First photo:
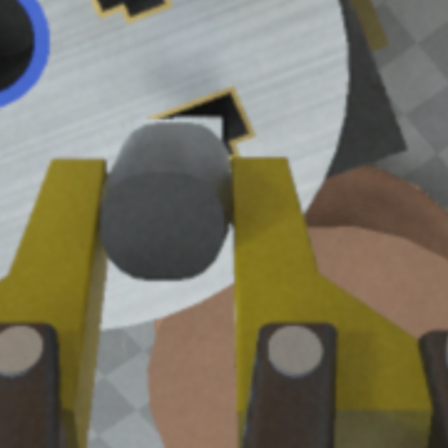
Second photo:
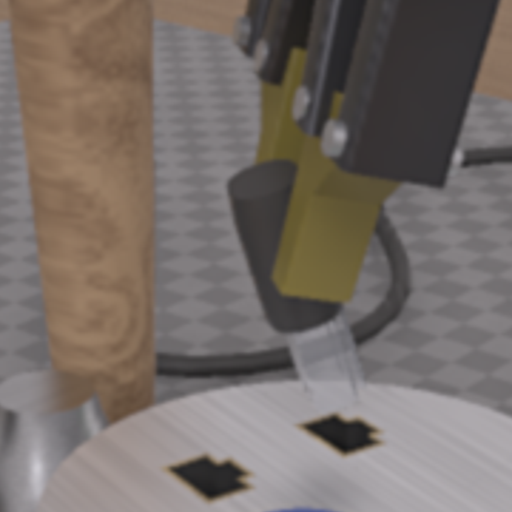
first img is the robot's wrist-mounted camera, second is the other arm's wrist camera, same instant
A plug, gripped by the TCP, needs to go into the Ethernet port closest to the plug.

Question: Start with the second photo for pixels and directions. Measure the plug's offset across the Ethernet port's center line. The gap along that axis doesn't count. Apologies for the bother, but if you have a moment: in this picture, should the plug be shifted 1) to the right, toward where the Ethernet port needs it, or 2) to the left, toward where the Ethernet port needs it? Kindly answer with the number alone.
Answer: 1

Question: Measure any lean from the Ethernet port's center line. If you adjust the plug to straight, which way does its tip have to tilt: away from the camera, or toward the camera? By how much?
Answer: Toward the camera, 5 degrees

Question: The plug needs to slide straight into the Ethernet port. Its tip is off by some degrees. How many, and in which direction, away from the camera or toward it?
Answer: 5 degrees, away from the camera.

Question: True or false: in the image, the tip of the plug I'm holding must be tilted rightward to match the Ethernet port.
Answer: False

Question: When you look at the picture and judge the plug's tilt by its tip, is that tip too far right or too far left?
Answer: The tip is too far right.

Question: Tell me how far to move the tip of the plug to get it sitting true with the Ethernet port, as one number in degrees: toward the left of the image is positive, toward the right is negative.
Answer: 16°

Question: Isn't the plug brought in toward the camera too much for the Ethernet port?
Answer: Yes

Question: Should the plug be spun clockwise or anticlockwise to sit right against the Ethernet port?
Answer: anticlockwise

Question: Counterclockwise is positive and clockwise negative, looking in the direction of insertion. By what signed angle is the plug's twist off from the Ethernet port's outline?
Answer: -21°

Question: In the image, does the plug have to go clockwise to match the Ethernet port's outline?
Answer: No.
